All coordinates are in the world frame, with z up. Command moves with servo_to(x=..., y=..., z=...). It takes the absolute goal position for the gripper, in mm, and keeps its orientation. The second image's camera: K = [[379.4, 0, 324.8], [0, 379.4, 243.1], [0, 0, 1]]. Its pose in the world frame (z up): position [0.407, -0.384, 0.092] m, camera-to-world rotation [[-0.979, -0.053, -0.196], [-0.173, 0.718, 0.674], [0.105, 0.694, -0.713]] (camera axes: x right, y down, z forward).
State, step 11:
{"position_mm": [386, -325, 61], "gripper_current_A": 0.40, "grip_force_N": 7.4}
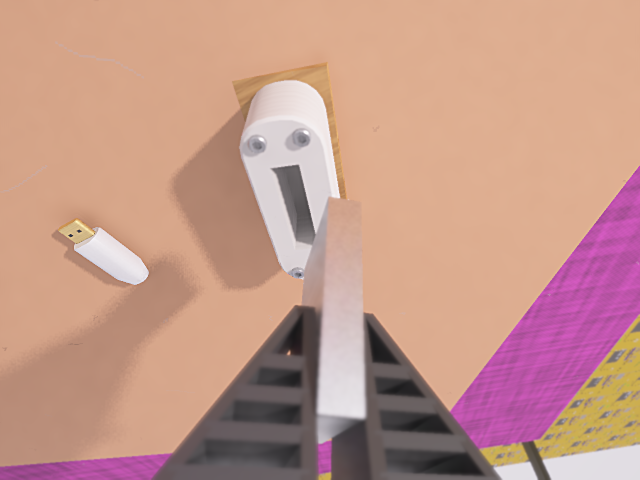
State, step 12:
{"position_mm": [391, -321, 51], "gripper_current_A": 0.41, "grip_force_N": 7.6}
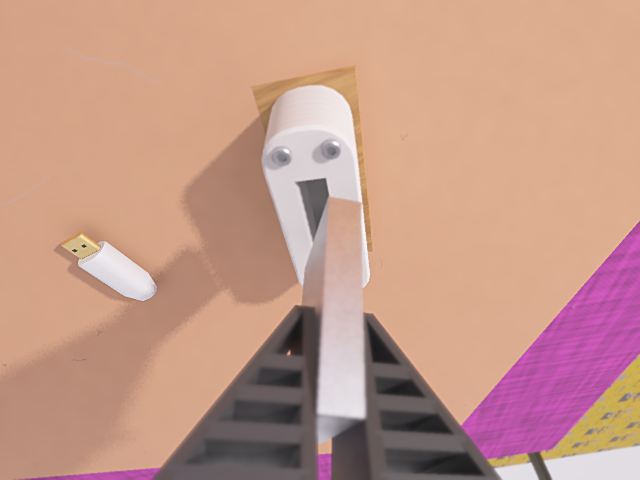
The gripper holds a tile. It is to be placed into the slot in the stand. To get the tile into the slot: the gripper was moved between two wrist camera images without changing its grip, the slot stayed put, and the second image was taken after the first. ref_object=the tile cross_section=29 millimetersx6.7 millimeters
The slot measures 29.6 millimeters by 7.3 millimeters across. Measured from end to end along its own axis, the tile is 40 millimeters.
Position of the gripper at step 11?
[386, -325, 61]

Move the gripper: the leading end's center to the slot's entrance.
servo_to(x=392, y=-317, z=43)
